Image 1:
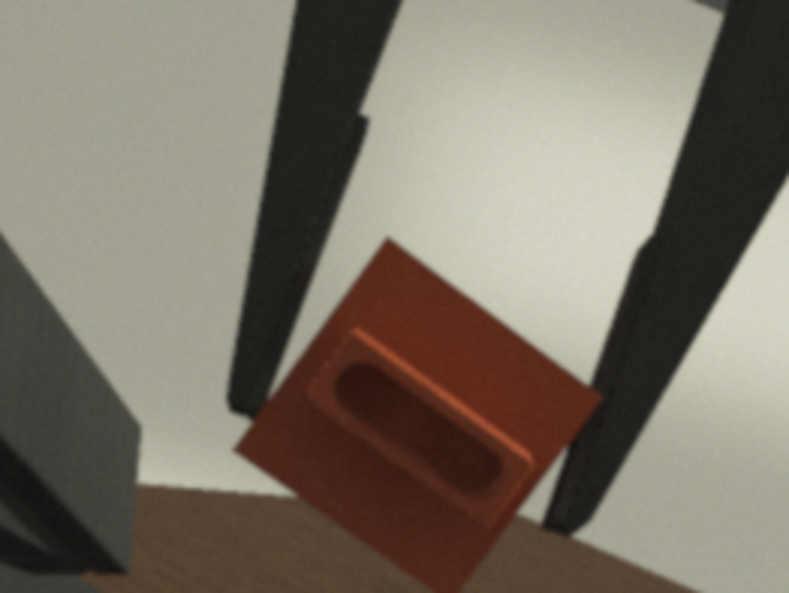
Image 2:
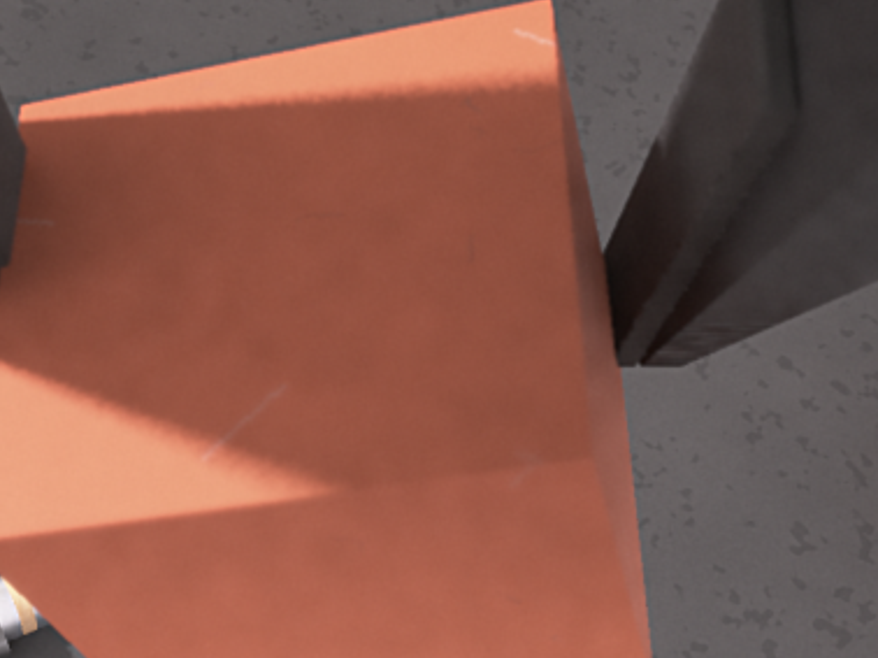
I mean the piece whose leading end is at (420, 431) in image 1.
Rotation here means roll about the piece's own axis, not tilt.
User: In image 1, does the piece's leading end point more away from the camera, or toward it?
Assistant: toward
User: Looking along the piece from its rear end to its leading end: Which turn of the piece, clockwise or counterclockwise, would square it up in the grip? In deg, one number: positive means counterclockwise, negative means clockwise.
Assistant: -15
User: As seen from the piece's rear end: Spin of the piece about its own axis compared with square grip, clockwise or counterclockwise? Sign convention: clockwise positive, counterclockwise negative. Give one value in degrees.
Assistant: -15
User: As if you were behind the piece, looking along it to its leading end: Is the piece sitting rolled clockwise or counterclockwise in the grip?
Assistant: counterclockwise
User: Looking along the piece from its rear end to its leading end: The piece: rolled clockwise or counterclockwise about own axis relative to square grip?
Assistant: counterclockwise
